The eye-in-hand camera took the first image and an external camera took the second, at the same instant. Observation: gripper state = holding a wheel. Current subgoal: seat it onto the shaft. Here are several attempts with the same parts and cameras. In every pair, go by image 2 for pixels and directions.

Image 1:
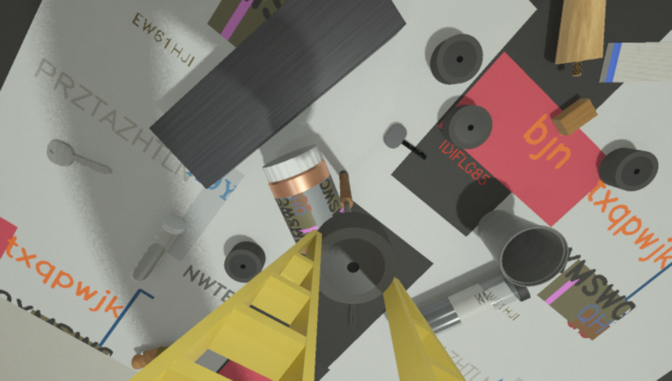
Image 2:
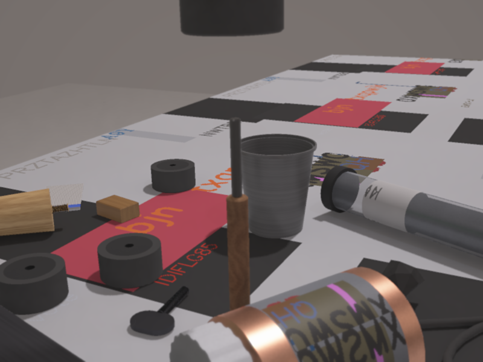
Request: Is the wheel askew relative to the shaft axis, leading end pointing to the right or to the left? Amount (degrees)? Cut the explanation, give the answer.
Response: 0°
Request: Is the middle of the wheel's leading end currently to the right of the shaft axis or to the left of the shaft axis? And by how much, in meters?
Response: 0.0000 m
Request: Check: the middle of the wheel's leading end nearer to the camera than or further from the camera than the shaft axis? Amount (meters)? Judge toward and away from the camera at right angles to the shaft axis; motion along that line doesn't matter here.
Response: 0.0000 m
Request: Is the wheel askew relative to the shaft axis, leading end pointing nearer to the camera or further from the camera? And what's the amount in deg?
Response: 0°
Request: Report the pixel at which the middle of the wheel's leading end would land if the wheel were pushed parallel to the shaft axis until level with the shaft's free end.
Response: (234, 118)
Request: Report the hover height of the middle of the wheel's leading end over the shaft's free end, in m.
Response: 0.0299 m

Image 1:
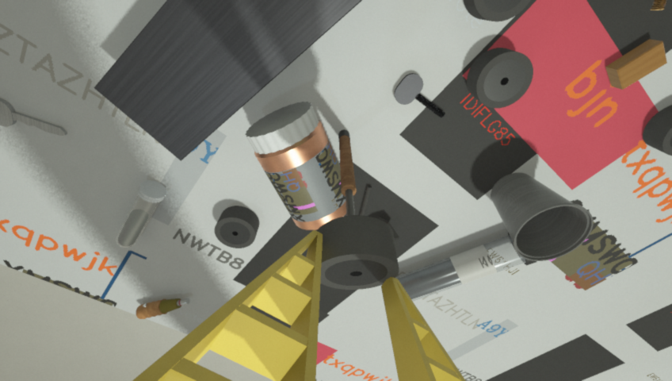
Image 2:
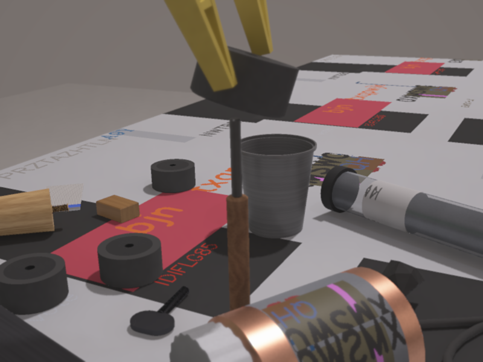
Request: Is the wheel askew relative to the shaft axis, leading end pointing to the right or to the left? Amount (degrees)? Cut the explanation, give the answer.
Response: Left, 18°
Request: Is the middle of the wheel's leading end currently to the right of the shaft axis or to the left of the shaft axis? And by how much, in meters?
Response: Right, 0.0009 m
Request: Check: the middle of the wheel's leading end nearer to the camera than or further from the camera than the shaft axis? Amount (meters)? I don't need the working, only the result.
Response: Further, 0.0007 m
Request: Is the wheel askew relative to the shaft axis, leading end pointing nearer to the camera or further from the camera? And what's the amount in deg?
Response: Nearer, 4°
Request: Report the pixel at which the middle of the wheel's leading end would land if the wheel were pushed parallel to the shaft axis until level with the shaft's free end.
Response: (237, 117)
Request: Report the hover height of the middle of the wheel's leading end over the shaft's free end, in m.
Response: 0.0053 m
